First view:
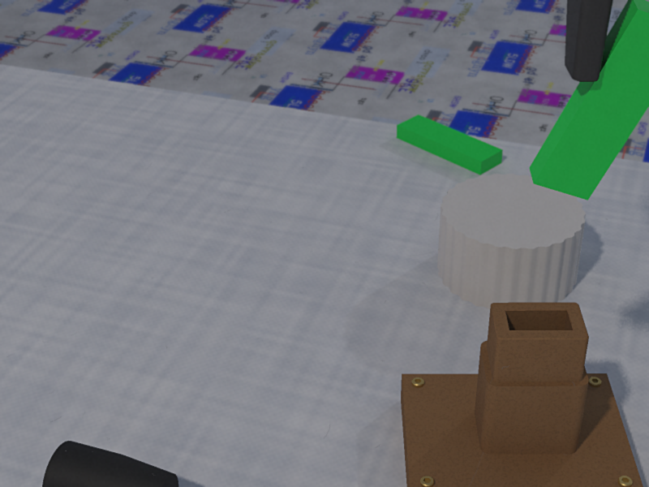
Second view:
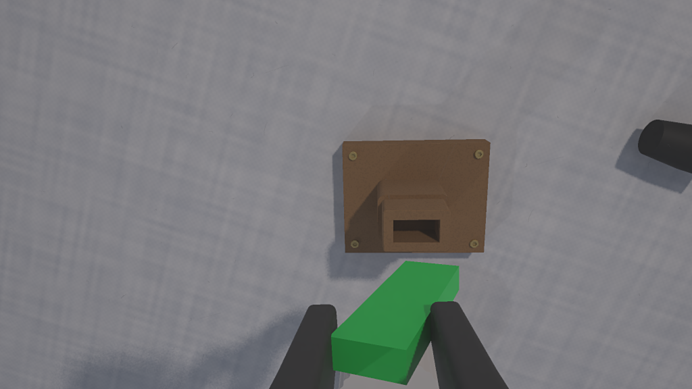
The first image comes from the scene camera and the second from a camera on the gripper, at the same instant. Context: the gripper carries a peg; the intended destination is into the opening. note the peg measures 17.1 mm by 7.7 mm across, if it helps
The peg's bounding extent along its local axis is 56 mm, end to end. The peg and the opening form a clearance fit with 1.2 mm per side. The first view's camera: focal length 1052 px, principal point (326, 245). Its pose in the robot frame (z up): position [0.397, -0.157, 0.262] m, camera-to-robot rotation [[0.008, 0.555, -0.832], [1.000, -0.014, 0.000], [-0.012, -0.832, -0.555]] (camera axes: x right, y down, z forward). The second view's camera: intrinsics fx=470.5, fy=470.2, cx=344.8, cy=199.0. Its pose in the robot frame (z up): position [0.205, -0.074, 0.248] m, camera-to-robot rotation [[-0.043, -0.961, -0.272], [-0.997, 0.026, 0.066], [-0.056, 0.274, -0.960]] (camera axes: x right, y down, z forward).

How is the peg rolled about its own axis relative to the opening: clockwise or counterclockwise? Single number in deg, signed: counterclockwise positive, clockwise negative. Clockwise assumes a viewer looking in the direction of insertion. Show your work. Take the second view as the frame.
Across its leading end, its midline runs from (405, 272) to (459, 277)
Matched to the opening, that would run from (405, 271) to (459, 278)
So it's rolled about 2° counterclockwise
Answer: +2
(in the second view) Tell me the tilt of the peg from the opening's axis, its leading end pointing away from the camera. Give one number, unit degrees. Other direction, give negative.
+11
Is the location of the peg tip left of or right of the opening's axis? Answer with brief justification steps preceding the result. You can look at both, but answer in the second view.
Leading end at (431, 274), opening at (416, 231)
Gap along the axis ≈ 51.4 mm
Pushed straight in, it lands at (417, 222)
Its miss has a component of 3.0 px right
Scale that way ≈ 2.39 px/mm
Offset = 3.0 / 2.39 = 1.3 mm
Answer: right
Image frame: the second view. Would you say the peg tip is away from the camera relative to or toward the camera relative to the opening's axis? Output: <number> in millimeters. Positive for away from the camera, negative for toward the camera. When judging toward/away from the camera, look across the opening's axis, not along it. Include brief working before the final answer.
The second view: leading end at (431, 274), opening at (416, 231)
The first view: leading end at (558, 184), opening at (538, 319)
Let g be the gap along the axis, d the offset away from the second view's camera, and s the offset to the right in the second view
s ≈ 1.2 mm
In the second view it looks 14.4 mm out along the axis: 0.35 g + 0.94 d - 0.01 s = 14.4
In the first view it looks 38.7 mm out along the axis: 0.8 g + 0.53 d - 0.29 s = 38.7
Solving: g = 51.3 mm, d = -3.8 mm
Answer: -3.8
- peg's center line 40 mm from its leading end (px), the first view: (631, 66)
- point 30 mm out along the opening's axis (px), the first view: (548, 239)
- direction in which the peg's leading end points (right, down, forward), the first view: [-0.34, 0.73, 0.60]
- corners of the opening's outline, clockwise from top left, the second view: (393, 220), (440, 220), (439, 242), (393, 242)
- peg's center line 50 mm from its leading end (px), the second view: (377, 346)
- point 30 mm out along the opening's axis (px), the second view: (423, 259)
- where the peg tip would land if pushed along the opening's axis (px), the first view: (540, 327)
